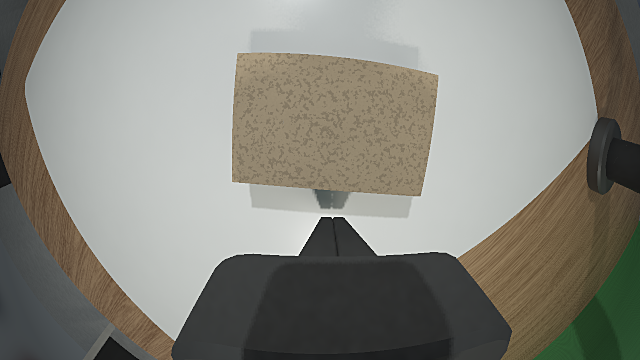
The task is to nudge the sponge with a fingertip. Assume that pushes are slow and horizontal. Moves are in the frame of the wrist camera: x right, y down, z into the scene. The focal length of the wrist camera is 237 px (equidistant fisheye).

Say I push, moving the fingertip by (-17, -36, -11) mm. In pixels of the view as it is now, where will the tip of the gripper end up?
(301, 158)

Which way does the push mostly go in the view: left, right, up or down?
up

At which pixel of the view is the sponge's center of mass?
(333, 123)

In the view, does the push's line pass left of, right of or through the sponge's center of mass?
Left of it

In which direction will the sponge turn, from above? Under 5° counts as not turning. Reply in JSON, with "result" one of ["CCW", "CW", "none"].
{"result": "CW"}

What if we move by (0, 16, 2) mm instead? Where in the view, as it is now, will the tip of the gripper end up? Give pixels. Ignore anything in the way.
(331, 246)

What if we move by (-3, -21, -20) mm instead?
(329, 186)

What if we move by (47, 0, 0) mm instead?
(407, 219)
